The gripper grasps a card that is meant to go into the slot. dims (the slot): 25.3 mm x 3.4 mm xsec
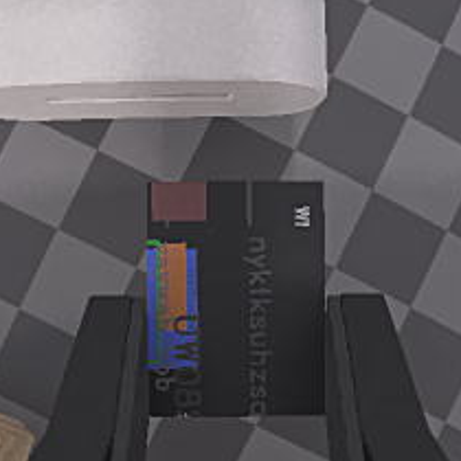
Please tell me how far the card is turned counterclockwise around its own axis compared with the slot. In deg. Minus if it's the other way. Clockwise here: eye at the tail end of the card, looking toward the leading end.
3
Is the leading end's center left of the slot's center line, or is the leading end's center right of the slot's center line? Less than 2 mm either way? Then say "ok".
Right
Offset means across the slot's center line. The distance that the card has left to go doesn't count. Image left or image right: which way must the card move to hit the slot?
Image left
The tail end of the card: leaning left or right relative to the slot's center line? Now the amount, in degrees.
0 degrees
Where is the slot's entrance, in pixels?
(138, 97)
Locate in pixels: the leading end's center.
(235, 181)
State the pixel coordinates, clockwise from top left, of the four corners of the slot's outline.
(45, 97), (230, 94), (229, 99), (49, 103)
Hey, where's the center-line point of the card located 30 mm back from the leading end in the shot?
(237, 401)
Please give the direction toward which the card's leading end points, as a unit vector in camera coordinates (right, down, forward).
[-0.01, -1.00, -0.06]
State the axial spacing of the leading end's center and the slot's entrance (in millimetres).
11.9 mm
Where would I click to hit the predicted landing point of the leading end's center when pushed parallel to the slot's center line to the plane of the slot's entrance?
(234, 97)
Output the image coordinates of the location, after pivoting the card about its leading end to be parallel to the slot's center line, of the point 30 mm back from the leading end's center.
(237, 401)
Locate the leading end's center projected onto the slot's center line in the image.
(138, 182)
